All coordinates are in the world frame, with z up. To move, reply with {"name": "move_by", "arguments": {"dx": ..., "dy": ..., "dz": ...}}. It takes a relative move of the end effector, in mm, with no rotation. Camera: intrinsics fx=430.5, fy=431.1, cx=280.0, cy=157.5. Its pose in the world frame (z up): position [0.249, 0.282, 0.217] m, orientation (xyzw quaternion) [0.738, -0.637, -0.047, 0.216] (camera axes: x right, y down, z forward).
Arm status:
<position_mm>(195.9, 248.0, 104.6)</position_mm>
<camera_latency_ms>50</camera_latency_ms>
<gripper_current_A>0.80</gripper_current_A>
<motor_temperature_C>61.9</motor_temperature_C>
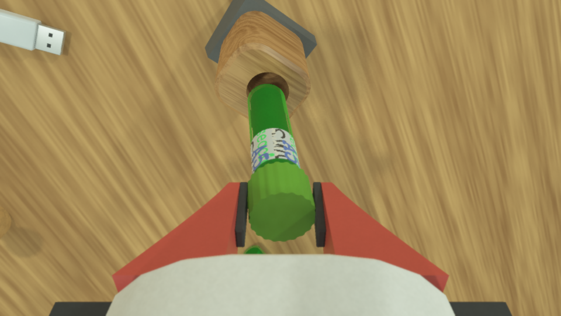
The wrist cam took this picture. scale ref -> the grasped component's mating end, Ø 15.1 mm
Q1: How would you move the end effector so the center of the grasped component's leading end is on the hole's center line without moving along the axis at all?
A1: {"name": "move_by", "arguments": {"dx": 1.4, "dy": -0.4, "dz": 0.4}}

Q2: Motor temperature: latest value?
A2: 61.9 C
